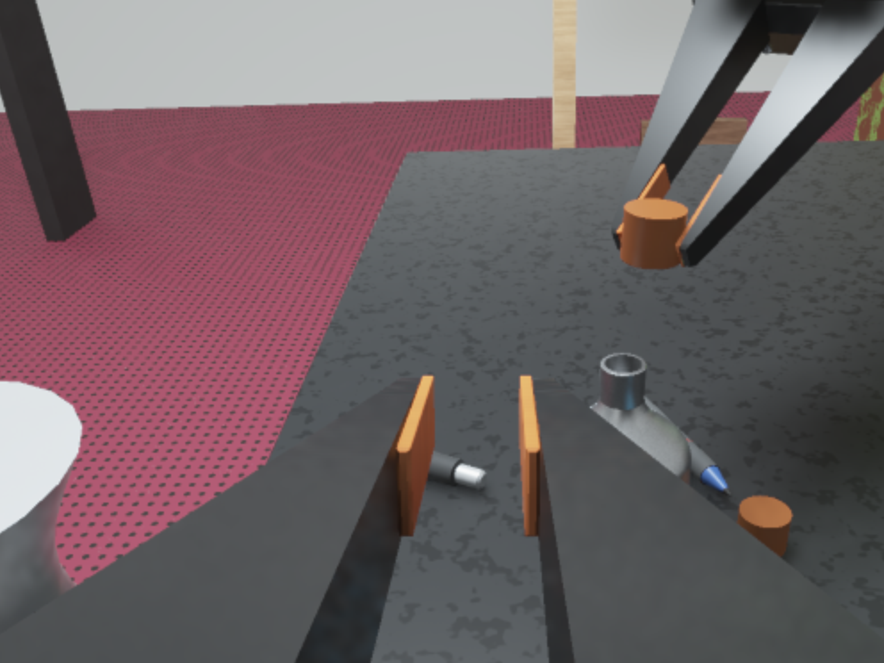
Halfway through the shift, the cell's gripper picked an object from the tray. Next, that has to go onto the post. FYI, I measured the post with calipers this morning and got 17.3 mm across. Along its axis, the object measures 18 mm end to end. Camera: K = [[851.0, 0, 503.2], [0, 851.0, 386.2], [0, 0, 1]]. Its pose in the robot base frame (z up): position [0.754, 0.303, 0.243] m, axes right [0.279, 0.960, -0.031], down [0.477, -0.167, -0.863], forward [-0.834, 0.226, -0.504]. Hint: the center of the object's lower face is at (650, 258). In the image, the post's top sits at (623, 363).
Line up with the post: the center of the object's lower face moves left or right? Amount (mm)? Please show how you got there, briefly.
Bottom at (650, 258), post at (623, 363)
Gap along the axis ≈ 44.1 mm
Pushed straight on, it lands at (643, 370)
Its miss has a component of 20.8 px right
Scale that way ≈ 2.71 px/mm
Offset = 20.8 / 2.71 = 7.7 mm
Answer: left, 7.7 mm
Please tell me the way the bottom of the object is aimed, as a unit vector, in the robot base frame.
[-0.02, -0.04, -1.00]
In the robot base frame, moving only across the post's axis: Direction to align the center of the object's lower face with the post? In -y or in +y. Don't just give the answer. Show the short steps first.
Move right ≈ -7.7 mm, along [0.42, 0.91, 0.00]
Move away from the camera ≈ 4.5 mm, along [-0.91, 0.42, 0.00]
y: -7.7 × 0.91 + 4.5 × 0.42 = -5.1 mm
Answer: -y
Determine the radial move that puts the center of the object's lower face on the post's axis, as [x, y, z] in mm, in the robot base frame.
[-7.3, -5.0, 0.0]
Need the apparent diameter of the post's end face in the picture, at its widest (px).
46 px
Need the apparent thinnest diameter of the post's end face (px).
22 px
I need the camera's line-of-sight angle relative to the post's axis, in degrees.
61 degrees
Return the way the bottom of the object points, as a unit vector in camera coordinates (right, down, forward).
[-0.01, 0.86, 0.51]
